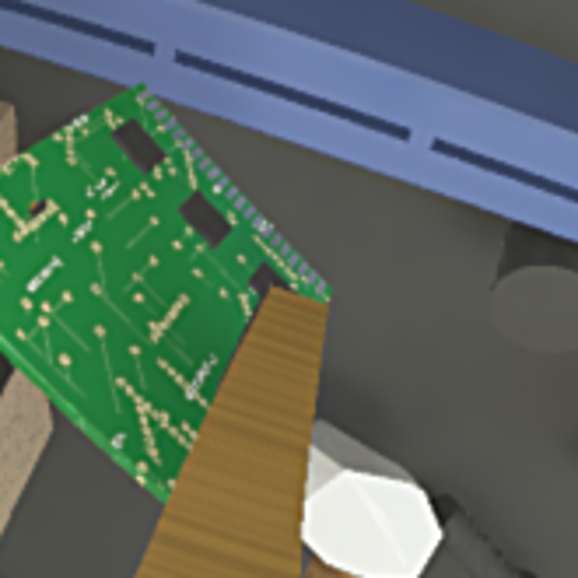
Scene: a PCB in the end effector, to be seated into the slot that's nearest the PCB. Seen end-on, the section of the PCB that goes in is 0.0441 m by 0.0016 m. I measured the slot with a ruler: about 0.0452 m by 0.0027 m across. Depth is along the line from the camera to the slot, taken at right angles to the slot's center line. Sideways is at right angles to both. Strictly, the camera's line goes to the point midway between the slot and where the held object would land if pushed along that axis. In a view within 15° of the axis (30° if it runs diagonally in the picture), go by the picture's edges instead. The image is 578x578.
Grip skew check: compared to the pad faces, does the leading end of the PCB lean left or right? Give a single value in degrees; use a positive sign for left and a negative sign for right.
-1
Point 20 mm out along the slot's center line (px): [241, 158]
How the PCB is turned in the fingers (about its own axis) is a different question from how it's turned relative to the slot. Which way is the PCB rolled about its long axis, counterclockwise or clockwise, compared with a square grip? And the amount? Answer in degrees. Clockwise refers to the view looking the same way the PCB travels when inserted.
30° clockwise
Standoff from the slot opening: 24.0 mm
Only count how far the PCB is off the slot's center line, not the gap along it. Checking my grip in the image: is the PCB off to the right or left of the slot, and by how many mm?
Right, 1.7 mm
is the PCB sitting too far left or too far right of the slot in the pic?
too far right
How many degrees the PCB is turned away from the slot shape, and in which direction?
30° clockwise
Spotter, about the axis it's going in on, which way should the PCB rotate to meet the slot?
Counterclockwise
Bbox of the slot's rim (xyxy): [172, 49, 411, 142]
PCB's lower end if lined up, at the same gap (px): [231, 172]
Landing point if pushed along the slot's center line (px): [288, 110]
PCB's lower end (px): [233, 190]
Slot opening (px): [287, 94]
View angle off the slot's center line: 36°
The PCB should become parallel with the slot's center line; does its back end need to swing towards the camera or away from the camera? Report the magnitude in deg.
13° away
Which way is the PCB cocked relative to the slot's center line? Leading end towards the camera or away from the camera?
Away
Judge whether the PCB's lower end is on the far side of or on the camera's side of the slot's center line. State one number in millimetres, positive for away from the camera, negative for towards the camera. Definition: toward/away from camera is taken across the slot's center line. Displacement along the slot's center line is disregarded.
+2.7
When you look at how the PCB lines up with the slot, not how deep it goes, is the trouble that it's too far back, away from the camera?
Yes
